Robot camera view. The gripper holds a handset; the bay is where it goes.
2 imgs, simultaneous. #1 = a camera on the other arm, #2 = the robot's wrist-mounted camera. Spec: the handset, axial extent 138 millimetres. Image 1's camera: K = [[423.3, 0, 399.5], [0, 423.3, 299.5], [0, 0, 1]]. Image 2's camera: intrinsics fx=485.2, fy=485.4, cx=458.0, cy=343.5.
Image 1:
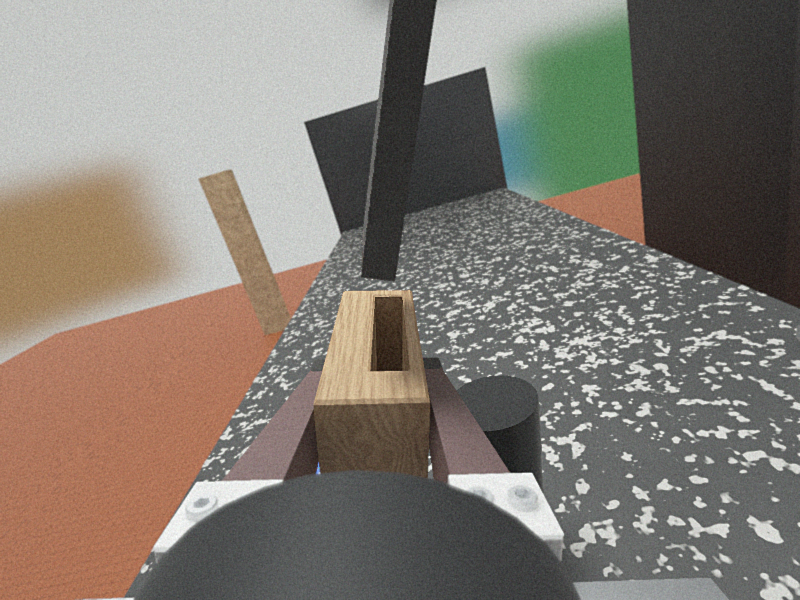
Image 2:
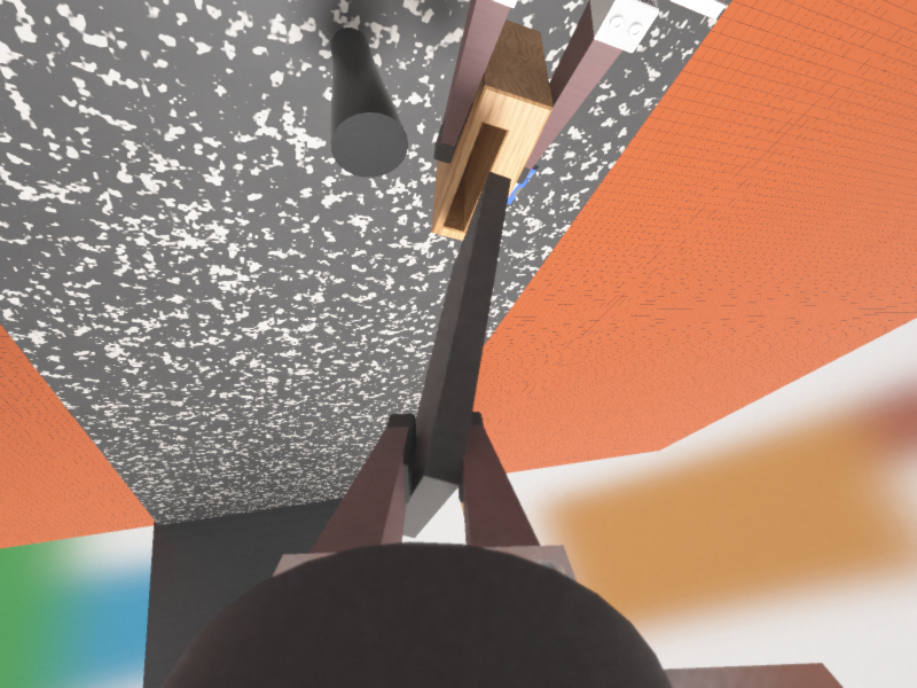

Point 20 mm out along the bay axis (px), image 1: (388, 275)
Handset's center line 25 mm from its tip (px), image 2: (471, 263)
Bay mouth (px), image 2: (472, 183)
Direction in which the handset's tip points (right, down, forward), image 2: [0.16, -0.79, 0.59]
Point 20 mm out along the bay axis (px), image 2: (472, 210)
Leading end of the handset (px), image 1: (376, 251)
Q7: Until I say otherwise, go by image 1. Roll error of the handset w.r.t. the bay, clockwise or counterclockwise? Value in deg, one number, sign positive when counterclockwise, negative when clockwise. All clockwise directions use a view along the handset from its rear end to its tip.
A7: 2
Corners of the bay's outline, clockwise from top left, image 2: (482, 123), (507, 131), (464, 232), (442, 227)
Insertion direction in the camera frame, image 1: [0.01, 0.93, 0.37]
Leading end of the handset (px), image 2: (478, 227)
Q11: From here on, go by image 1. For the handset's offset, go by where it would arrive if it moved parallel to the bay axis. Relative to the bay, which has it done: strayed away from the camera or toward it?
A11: away
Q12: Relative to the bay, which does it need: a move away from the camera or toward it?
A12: toward
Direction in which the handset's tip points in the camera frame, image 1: [-0.14, 0.92, 0.36]
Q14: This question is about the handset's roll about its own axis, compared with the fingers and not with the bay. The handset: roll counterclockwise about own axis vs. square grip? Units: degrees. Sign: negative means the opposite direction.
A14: -15
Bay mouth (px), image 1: (389, 325)
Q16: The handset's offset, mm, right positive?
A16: -4.3 mm
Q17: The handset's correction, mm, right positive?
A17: 4.3 mm
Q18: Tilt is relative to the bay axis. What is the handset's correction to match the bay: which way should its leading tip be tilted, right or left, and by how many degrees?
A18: Right, 9 degrees
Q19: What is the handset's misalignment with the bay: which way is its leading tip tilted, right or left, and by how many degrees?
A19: Left, 9 degrees
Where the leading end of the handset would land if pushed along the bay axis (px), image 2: (478, 190)
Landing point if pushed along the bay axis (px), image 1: (377, 322)
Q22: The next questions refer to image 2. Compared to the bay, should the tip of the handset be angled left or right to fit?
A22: Left.
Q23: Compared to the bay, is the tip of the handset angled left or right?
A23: Right.
